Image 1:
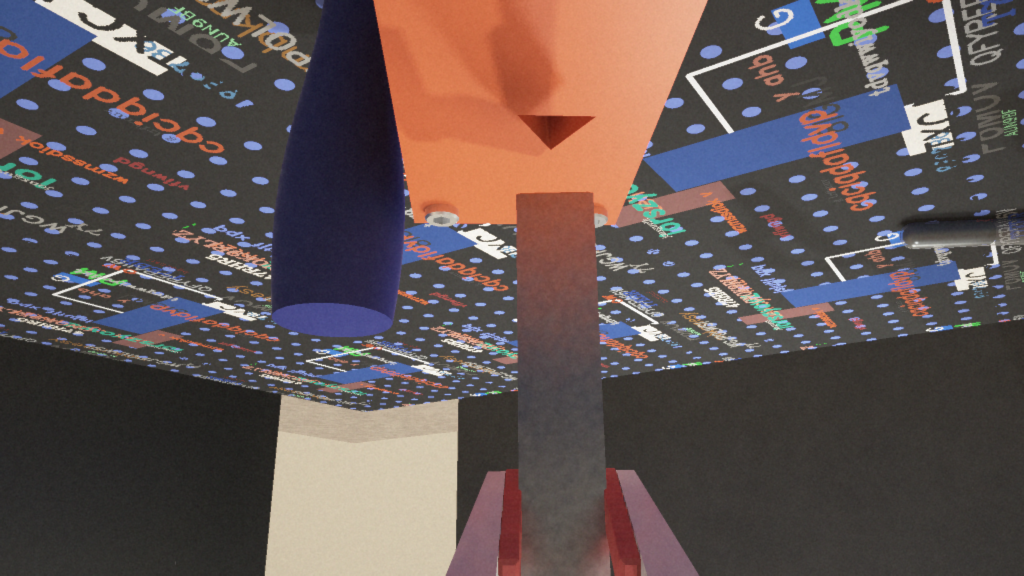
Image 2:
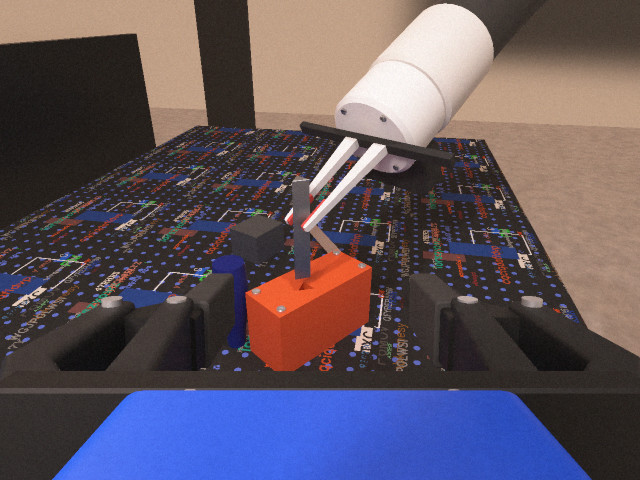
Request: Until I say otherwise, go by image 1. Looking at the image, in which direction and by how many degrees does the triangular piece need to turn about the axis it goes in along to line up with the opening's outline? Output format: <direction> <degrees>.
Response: clockwise 4

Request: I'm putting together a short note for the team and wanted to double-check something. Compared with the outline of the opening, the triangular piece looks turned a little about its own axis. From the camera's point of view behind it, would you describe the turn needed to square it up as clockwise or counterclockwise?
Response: Clockwise

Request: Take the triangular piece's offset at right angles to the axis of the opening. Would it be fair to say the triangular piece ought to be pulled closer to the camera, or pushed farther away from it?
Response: pulled

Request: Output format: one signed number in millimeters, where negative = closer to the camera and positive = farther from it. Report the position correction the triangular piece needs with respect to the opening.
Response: -3

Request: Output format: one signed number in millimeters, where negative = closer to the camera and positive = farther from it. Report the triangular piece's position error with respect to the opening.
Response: 3
